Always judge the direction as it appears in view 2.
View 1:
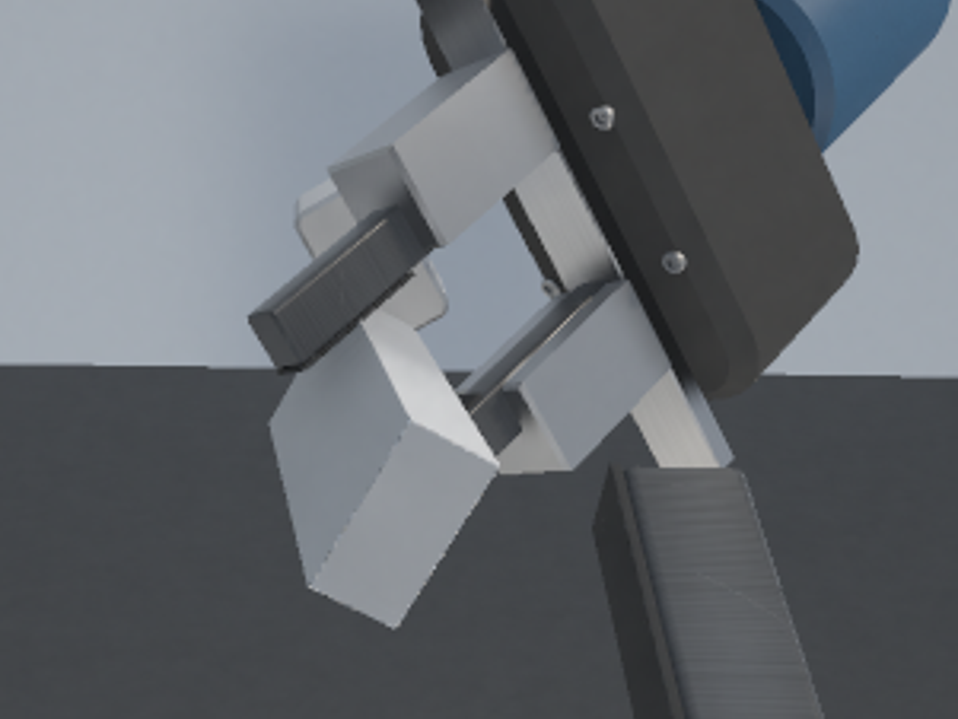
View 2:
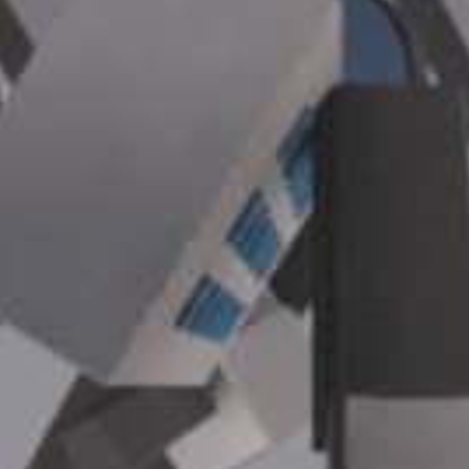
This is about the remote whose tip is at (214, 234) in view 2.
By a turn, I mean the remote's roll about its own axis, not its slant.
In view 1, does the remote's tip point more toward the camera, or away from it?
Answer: toward
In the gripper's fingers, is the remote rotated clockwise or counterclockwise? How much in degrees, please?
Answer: 30° clockwise
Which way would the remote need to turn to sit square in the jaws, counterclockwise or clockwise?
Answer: counterclockwise
